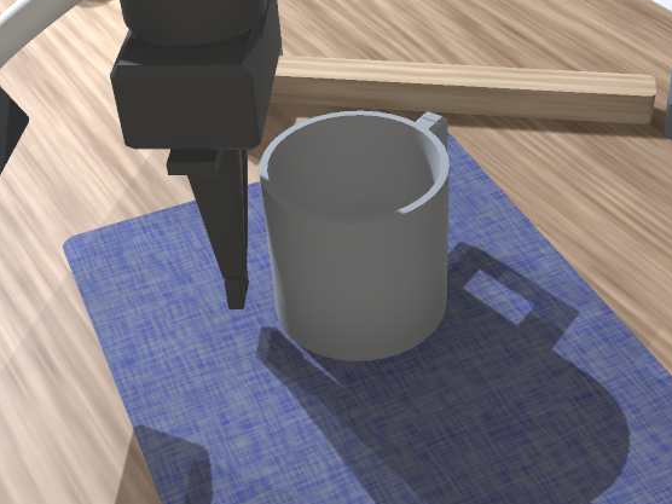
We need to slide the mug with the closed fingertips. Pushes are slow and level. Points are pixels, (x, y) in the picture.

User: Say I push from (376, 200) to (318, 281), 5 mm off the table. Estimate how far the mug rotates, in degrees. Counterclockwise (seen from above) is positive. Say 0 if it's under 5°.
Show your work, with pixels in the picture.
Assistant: In the picture, it goes mostly down.
The center of mass is at (365, 239). Projected to the push's height, it's at (367, 284).
The push's line passes left of the center of mass.
Pushing down, left of the center of mass, turns it counterclockwise.
Answer: 34
